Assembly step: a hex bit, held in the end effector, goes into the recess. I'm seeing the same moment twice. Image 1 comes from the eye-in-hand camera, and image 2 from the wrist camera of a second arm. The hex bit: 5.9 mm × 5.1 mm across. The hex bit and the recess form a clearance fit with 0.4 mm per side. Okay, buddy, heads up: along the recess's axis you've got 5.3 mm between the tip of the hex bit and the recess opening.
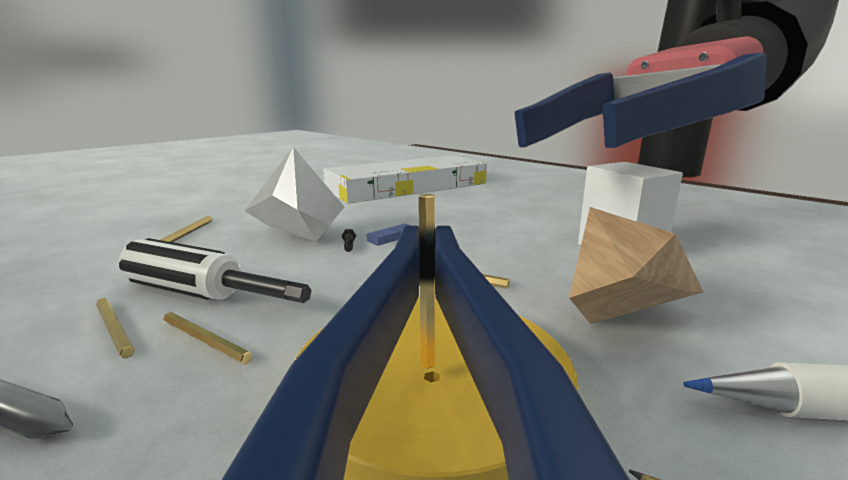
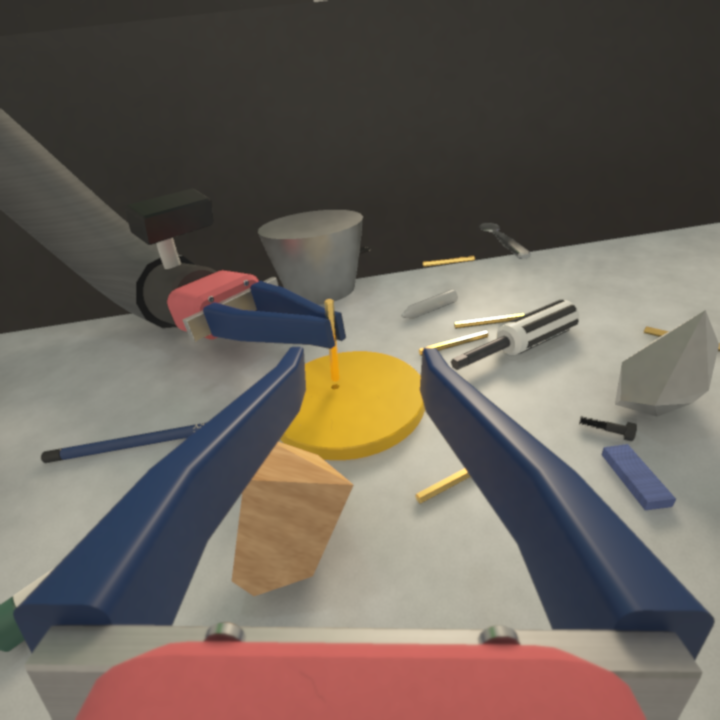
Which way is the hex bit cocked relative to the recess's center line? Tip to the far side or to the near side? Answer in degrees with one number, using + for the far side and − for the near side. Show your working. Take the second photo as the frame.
If it were straight, the hex bit would be seen about 55° from end-on
It's seen about 52° from end-on
Its tail end leans 55 - 52 = 3° to the near side, so its tip points to the far side
=> 3

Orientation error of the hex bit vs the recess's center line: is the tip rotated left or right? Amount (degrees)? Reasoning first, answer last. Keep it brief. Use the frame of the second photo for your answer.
Tip at x=335, y=379
50 mm back along its center line: x=330, y=318
If it were straight, that would be at x=324, y=316
The difference has a component of 5.4 px right
At about 1.57 px/mm, that's 5.4 / 1.57 = 3.4 mm
Its tail end leans asin(3.4 / 50) = 4° that way, so its tip points left
=> 4 deg left

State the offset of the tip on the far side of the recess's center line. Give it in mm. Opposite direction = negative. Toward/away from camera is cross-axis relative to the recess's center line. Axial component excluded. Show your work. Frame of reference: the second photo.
The second photo: tip at x=335, y=379, recess at x=335, y=386
The first photo: tip at x=428, y=364, recess at x=432, y=376
Let g be the gap along the axis, d the offset away from the second photo's camera, and s the offset to the right in the second photo
s ≈ 0.9 mm
In the second photo it looks 5.0 mm out along the axis: 0.81 g + 0.58 d = 5.0
In the first photo it looks 4.1 mm out along the axis: 0.8 g - 0.44 d + 0.4 s = 4.1
Solving: g = 5.3 mm, d = 1.2 mm
=> 1.2
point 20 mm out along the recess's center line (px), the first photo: x=432, y=329
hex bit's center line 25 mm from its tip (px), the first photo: x=427, y=300
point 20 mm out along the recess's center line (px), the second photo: x=331, y=363
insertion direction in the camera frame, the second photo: [0.11, 0.84, 0.54]
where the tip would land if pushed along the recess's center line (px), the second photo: x=336, y=385
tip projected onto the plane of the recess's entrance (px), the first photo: x=428, y=377

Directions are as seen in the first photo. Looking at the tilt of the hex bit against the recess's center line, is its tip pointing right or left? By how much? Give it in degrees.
0 deg
